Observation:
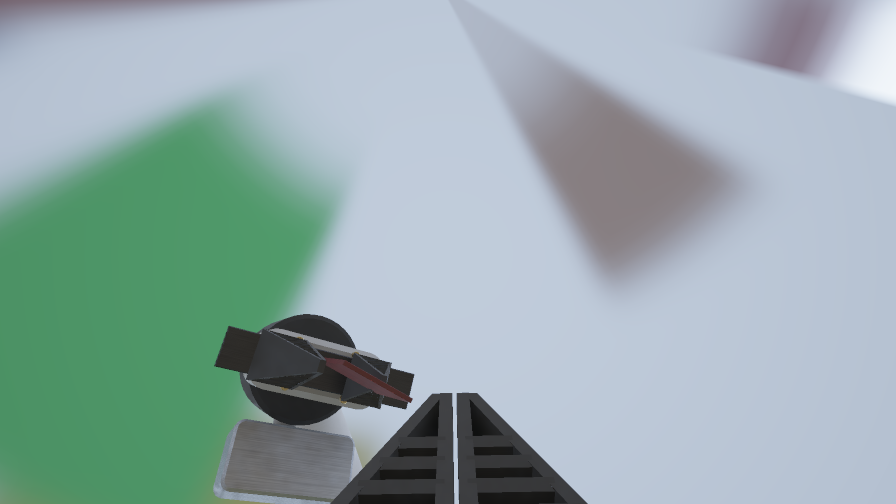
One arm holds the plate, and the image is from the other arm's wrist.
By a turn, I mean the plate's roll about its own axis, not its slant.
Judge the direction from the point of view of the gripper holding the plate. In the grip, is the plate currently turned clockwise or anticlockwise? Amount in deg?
14° anticlockwise
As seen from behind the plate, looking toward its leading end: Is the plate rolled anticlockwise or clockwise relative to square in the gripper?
Anticlockwise
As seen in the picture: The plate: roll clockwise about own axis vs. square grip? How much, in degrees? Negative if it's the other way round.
14
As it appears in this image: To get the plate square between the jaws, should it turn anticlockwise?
Yes
